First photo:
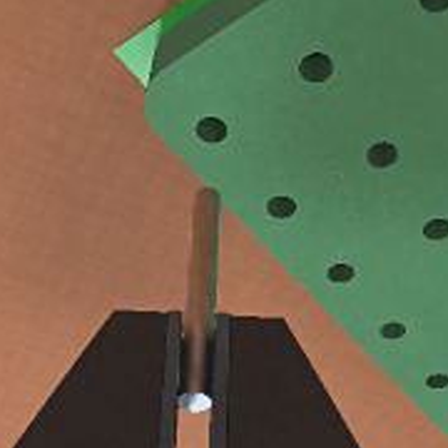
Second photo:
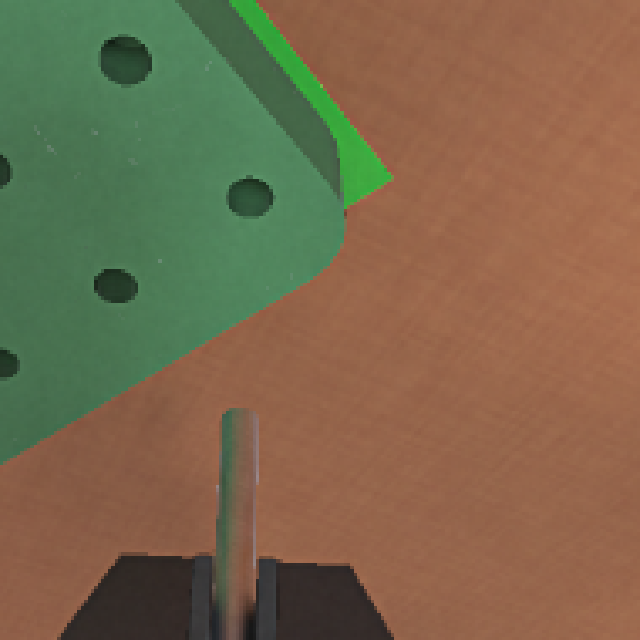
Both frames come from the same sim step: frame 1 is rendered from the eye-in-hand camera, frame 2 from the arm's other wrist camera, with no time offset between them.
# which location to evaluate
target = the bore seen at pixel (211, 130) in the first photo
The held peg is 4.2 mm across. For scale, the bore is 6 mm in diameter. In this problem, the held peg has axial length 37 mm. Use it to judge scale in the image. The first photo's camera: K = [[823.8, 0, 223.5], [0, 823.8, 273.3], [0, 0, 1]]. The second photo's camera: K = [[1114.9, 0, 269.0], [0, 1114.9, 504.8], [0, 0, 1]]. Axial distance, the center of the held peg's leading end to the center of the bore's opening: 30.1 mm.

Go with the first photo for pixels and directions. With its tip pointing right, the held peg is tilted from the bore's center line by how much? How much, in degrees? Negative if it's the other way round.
-1
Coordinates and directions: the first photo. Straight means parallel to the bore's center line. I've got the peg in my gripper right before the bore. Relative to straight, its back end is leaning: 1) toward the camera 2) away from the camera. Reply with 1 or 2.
2
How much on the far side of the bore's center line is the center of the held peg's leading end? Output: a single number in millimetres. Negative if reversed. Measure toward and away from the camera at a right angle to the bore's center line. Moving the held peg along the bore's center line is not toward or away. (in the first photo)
-9
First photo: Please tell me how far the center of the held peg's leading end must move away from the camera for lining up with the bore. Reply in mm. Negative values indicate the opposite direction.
9
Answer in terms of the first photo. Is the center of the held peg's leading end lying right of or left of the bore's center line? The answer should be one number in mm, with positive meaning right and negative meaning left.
1
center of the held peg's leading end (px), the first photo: (207, 197)
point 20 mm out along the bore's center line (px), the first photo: (204, 200)
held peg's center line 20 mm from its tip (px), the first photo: (201, 296)
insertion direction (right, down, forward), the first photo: [0.05, -0.71, 0.70]
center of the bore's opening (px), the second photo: (250, 198)
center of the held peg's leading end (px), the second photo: (239, 420)
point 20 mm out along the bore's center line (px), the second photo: (250, 301)
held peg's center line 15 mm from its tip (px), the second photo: (236, 517)
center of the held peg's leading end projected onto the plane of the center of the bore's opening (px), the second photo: (240, 257)
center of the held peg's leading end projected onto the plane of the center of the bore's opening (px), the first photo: (218, 88)
